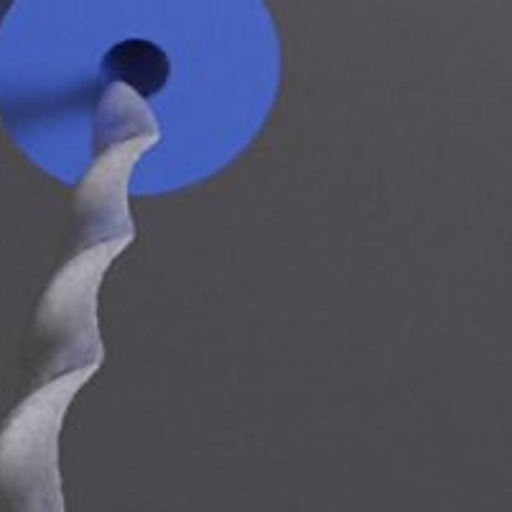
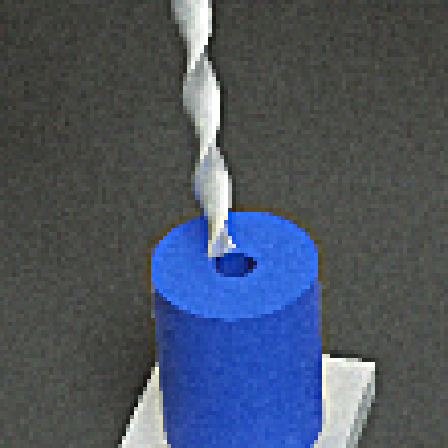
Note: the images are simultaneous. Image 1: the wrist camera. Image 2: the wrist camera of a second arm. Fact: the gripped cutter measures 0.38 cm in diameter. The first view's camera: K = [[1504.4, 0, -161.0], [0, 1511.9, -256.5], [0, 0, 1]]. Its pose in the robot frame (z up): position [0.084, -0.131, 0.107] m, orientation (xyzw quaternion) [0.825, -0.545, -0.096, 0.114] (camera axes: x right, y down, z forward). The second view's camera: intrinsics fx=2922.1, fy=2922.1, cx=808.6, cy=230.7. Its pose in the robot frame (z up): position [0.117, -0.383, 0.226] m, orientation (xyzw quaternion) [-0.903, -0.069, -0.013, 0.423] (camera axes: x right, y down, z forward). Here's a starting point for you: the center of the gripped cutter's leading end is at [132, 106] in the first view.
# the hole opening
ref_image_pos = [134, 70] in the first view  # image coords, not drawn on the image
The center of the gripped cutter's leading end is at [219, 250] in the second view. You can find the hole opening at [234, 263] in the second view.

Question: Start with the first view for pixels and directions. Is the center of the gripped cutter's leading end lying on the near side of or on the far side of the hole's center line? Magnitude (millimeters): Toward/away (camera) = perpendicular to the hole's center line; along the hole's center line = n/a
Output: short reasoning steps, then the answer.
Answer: The first view: leading end at [132, 106], hole at [134, 70]
The second view: leading end at [219, 250], hole at [234, 263]
Let g be the gap along the axis, d the offset away from the first view's camera, and s the offset to the right in the first view
s ≈ -0.7 mm
In the first view it looks 1.9 mm out along the axis: 0.5 g + 0.86 d + 0.01 s = 1.9
In the second view it looks 1.4 mm out along the axis: 0.76 g - 0.26 d - 0.6 s = 1.4
Solving: g = 1.7 mm, d = 1.2 mm
=> Far side, 1.2 mm

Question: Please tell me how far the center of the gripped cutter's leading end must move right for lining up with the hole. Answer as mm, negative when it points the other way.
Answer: 0.7

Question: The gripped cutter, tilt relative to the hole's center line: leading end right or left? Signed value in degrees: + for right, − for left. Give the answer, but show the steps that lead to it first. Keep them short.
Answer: Leading end at [132, 106]
20 mm back along its center line: [67, 329]
If it were straight, that would be at [198, 336]
The difference has a component of 124.3 px left
At about 21.76 px/mm, that's 124.3 / 21.76 = 5.7 mm
Its tail end leans asin(5.7 / 20) = 17° that way, so its leading end points right
=> 17
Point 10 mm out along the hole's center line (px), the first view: [163, 165]
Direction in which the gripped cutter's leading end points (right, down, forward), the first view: [0.33, -0.30, 0.90]
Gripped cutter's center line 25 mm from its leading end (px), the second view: [191, 20]
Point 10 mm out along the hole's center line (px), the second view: [229, 188]
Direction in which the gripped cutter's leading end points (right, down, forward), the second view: [0.03, 0.91, 0.41]
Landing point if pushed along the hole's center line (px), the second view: [220, 263]
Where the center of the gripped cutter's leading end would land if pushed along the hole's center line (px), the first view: [127, 91]
